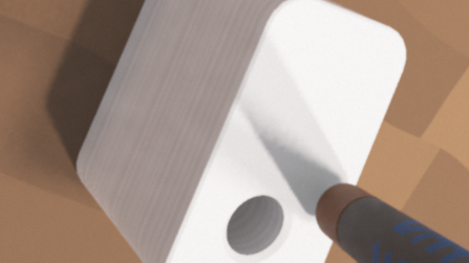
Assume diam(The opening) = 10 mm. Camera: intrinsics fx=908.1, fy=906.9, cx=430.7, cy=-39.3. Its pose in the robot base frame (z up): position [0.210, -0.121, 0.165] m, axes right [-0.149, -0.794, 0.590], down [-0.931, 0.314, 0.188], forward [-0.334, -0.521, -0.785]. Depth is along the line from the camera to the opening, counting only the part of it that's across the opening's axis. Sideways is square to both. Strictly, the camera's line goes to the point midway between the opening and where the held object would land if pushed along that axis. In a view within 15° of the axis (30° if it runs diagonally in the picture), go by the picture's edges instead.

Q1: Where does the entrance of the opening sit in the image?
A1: (258, 227)
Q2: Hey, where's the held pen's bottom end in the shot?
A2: (341, 210)
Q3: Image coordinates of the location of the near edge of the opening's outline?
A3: (238, 211)
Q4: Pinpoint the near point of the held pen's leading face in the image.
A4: (325, 196)
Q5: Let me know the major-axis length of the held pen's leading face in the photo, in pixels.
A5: 45
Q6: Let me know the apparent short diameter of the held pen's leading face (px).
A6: 41
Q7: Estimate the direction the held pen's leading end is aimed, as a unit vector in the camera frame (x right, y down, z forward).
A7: [-0.37, 0.06, 0.93]
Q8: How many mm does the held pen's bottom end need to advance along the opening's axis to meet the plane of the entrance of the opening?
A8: 4.1 mm
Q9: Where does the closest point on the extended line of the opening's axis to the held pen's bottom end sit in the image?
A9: (270, 239)
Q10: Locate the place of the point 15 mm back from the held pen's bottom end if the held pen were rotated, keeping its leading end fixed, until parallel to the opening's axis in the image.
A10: (393, 251)
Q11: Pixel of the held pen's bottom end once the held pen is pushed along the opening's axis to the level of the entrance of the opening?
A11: (328, 200)
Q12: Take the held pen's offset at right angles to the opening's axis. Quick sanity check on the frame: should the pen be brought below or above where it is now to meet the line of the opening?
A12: Below
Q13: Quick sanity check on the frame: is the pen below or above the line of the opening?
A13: Above
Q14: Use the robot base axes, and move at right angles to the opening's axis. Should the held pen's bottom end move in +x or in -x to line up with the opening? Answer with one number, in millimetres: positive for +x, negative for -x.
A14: 1.6
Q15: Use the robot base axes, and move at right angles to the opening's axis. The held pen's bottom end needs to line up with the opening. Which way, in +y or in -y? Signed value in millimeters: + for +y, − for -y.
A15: 12.5
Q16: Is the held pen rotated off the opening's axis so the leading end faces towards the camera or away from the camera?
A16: Away
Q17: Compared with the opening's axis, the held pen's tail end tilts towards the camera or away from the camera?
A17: Towards
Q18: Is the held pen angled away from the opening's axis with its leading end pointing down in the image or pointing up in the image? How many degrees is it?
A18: 0°
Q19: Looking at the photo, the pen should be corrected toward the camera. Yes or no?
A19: Yes
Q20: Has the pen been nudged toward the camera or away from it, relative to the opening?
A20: Away from it
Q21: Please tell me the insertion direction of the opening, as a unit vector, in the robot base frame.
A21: [0.00, 0.00, -1.00]
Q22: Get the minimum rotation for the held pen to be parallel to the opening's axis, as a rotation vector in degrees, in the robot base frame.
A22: [10, -18, 0]
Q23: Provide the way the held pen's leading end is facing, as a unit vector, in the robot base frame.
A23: [-0.31, -0.17, -0.94]
